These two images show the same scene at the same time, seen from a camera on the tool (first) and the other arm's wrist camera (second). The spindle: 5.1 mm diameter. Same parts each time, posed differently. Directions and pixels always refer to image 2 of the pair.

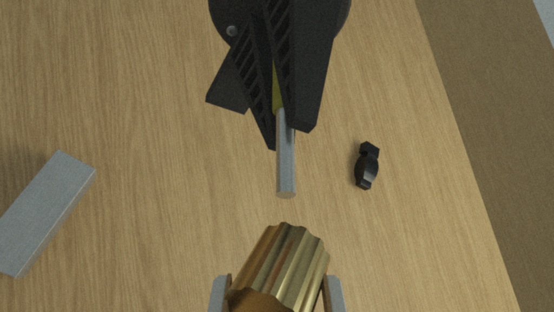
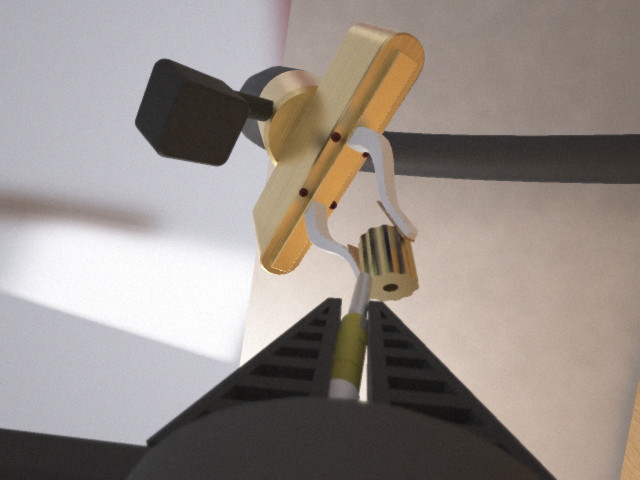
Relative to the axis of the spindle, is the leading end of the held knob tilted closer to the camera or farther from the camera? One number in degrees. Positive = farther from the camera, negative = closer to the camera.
+32

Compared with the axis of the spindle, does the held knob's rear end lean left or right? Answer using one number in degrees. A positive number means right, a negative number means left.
-13
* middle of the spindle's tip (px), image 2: [364, 280]
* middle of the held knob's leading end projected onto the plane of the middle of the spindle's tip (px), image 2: [389, 303]
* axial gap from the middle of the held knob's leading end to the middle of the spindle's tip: 11.3 mm

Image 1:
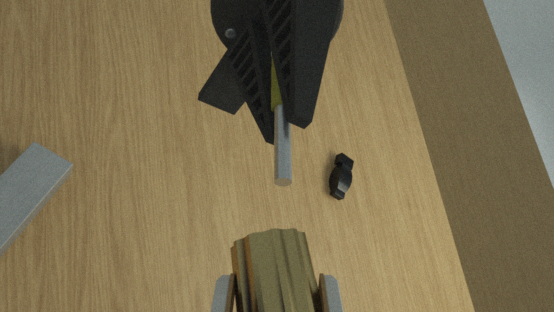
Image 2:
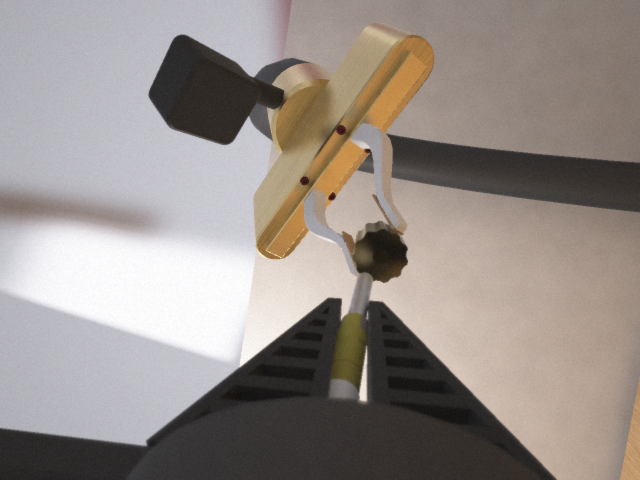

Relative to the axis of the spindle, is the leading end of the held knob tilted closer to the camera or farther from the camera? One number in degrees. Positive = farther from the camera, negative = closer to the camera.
-9

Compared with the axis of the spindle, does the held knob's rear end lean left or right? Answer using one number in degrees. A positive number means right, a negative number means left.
-4
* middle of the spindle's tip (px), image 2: [364, 280]
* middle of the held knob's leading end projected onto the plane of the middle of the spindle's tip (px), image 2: [377, 275]
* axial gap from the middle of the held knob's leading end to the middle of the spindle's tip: 16.3 mm

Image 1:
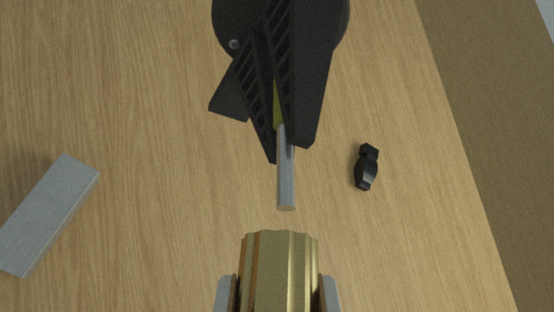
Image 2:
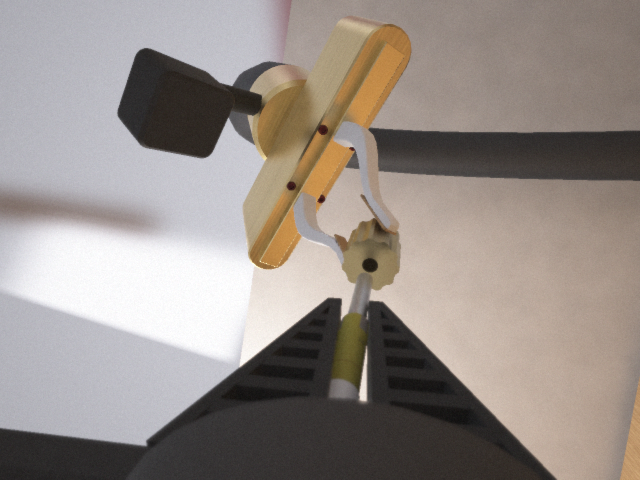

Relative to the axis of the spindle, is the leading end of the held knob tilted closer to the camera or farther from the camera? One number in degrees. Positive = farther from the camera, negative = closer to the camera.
+3

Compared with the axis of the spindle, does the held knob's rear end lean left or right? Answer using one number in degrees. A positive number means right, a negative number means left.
0
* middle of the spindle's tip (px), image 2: [364, 280]
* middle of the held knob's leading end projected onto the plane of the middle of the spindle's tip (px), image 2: [367, 276]
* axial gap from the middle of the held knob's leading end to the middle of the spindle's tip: 9.0 mm

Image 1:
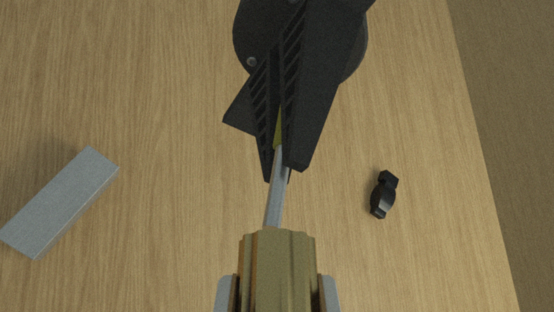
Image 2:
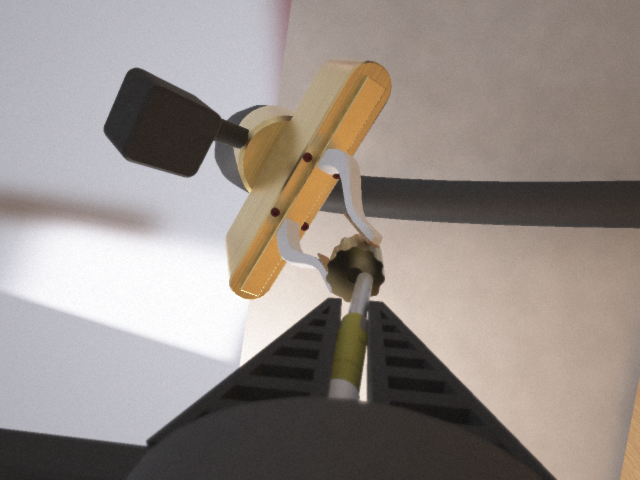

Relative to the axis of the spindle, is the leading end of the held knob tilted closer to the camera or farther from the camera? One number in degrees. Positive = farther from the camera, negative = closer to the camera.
-8

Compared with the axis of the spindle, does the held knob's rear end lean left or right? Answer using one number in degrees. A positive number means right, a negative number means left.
-3
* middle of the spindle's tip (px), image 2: [364, 280]
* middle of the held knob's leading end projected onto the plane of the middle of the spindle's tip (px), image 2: [353, 280]
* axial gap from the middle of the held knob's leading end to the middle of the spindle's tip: 4.2 mm

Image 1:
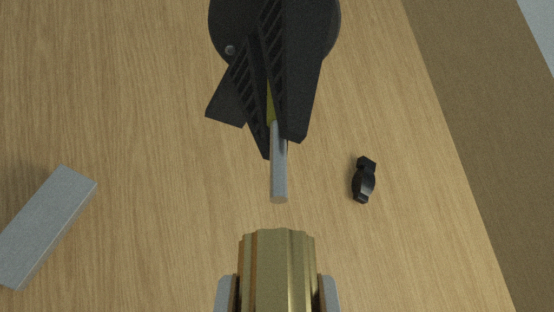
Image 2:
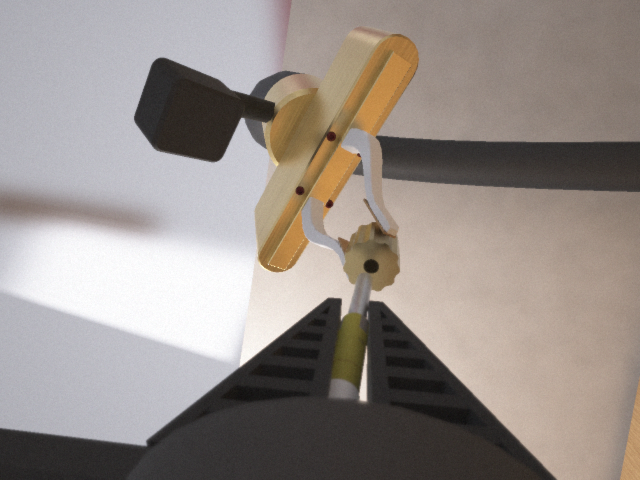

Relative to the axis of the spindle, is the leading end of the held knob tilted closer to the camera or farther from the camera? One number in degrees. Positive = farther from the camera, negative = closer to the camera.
0

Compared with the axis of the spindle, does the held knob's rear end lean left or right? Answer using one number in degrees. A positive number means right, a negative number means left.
-1
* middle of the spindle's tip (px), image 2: [364, 280]
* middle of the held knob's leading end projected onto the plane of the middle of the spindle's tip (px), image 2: [368, 280]
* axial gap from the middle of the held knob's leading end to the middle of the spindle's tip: 11.5 mm

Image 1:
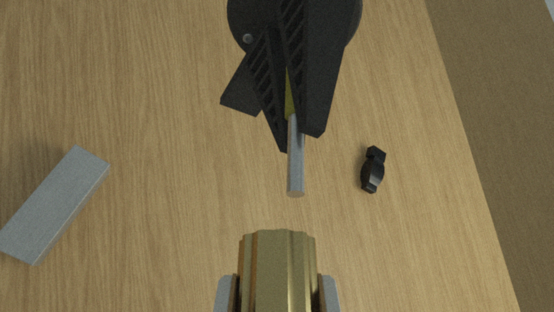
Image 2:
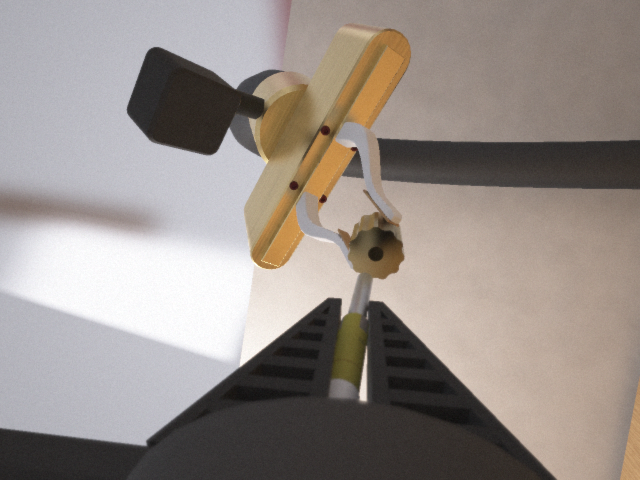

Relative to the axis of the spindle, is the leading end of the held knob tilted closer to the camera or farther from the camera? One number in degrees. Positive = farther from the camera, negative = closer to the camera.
-1

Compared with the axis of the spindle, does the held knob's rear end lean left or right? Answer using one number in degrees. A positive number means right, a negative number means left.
-3
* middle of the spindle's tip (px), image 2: [364, 280]
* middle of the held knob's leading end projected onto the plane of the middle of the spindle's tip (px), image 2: [372, 269]
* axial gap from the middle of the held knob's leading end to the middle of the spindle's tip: 13.5 mm
